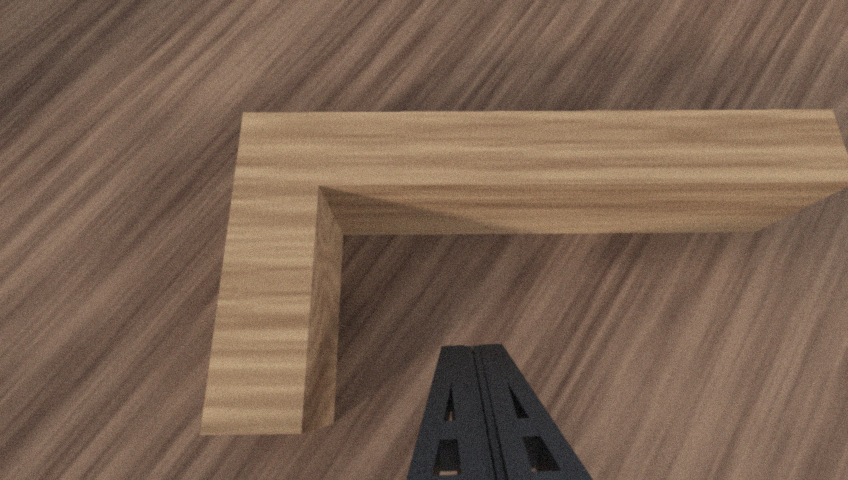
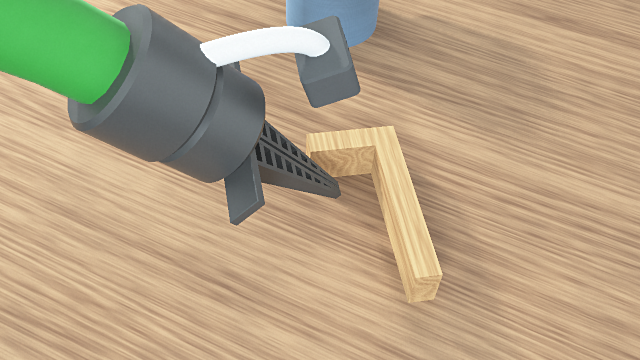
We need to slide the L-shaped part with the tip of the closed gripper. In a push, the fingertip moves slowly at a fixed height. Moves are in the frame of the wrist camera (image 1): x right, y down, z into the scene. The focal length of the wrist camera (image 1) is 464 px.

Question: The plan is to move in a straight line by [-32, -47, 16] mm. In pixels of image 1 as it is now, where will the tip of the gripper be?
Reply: [327, 137]

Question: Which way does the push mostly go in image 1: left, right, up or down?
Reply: up

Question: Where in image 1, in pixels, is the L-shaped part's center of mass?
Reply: [466, 212]

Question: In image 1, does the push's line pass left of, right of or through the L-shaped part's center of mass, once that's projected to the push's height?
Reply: Left of it

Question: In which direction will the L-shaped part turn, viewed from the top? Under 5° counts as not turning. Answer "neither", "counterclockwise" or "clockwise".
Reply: clockwise

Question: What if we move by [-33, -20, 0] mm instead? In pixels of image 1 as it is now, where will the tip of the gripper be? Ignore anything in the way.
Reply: [303, 255]

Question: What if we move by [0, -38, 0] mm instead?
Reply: [471, 162]
